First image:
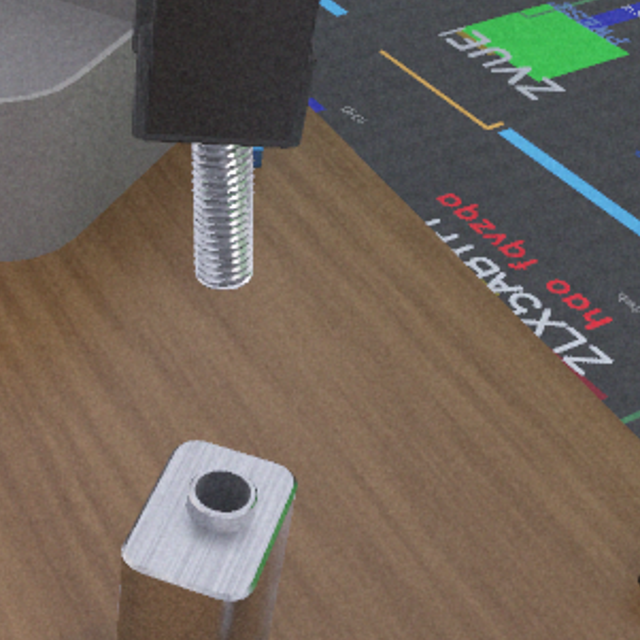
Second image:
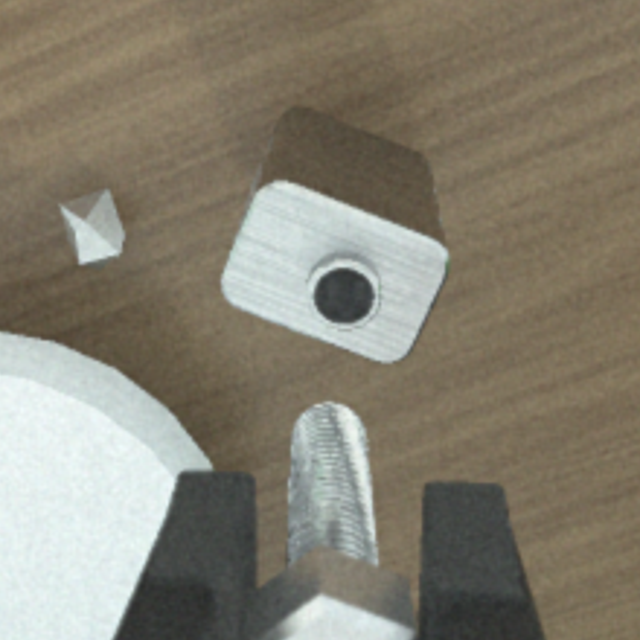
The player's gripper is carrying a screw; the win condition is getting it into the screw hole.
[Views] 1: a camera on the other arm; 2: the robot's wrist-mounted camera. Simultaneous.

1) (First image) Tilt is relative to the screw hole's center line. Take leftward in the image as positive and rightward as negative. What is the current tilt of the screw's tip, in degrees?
-6°
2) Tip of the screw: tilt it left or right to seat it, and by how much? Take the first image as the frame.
Left by 6°
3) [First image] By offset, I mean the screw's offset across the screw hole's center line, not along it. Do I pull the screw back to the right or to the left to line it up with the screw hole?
right
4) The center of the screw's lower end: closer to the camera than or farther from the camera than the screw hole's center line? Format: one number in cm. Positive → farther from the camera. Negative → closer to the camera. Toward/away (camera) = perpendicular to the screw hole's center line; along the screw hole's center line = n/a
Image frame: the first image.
-0.16
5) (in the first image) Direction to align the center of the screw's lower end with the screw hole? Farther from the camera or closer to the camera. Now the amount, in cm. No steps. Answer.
Farther, 0.16 cm
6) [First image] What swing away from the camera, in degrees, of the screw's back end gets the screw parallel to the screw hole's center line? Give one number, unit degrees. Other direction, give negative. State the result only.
-2
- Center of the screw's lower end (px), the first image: x=223, y=274
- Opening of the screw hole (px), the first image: x=223, y=491
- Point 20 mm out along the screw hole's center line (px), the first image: x=232, y=420
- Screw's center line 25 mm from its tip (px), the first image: x=222, y=147
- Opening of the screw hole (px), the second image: x=343, y=296
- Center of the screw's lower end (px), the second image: x=329, y=435
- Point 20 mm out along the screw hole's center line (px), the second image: x=341, y=345
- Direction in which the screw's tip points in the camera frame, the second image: [0.02, -0.16, 0.99]
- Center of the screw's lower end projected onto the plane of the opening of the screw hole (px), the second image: x=339, y=271
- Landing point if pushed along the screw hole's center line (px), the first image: x=198, y=493
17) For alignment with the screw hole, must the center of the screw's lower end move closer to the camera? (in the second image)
No
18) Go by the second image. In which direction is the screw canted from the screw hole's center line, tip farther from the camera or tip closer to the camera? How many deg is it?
Farther, 6 degrees
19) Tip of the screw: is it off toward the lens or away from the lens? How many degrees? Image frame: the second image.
Away from the lens, 6°
